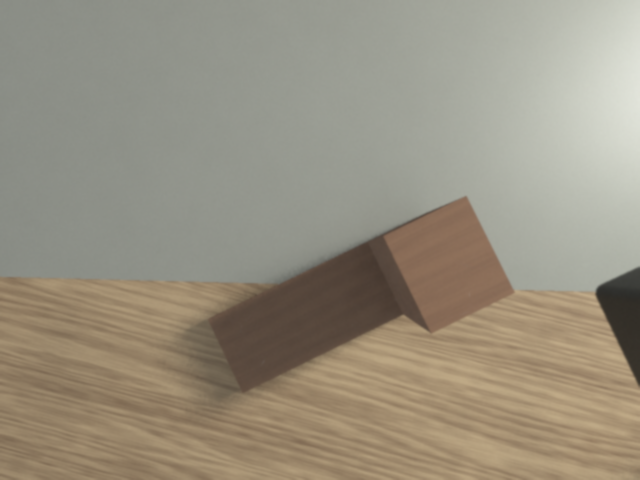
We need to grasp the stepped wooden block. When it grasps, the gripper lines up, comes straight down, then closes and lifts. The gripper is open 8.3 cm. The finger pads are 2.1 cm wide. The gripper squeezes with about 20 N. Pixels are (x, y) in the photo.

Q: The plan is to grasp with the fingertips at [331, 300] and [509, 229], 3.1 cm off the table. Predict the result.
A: It's held firmly, and lifts cleanly.
